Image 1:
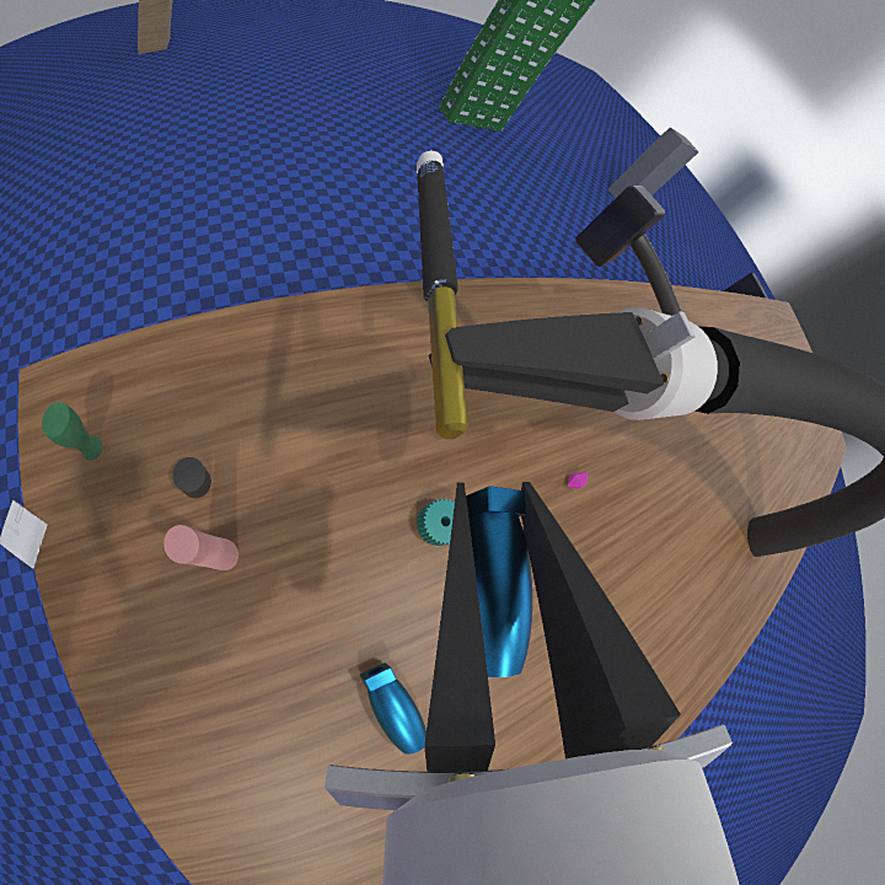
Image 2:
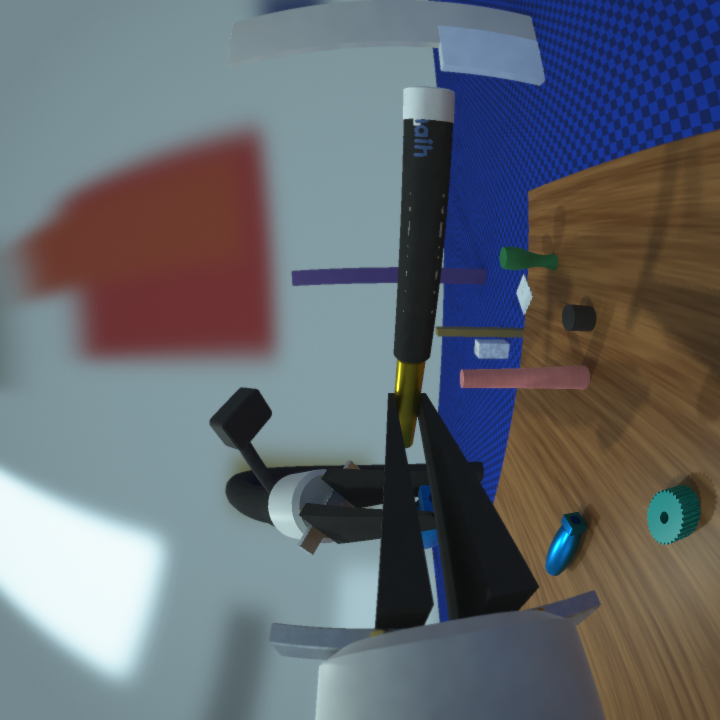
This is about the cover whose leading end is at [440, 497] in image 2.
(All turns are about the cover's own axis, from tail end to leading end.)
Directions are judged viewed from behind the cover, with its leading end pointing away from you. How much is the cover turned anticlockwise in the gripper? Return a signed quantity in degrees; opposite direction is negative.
-27
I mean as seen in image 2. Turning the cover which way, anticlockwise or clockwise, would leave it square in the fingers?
Clockwise
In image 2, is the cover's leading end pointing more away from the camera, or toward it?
Toward
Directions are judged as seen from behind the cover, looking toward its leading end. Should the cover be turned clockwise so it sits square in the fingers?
No
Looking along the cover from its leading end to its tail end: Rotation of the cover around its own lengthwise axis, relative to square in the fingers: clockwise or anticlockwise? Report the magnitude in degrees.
27 degrees anticlockwise
